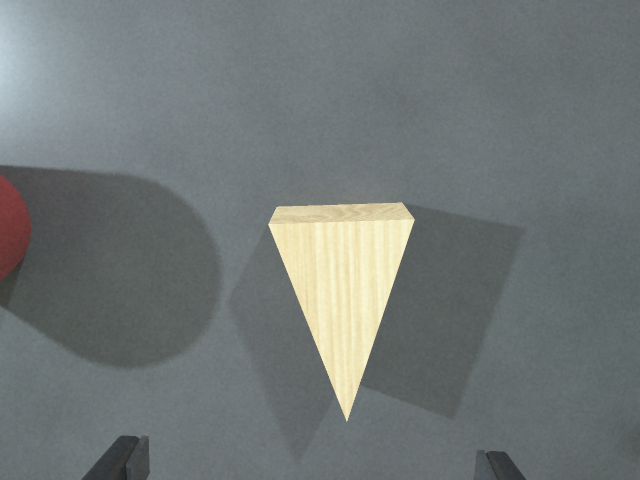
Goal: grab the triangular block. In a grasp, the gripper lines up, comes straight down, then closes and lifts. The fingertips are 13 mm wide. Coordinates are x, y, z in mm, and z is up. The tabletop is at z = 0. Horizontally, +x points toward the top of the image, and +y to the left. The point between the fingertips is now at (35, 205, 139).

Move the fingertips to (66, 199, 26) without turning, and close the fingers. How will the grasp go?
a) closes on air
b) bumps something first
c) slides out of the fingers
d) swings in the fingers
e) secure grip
e

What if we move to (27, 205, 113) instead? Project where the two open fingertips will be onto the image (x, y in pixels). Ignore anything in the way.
(174, 430) and (454, 442)
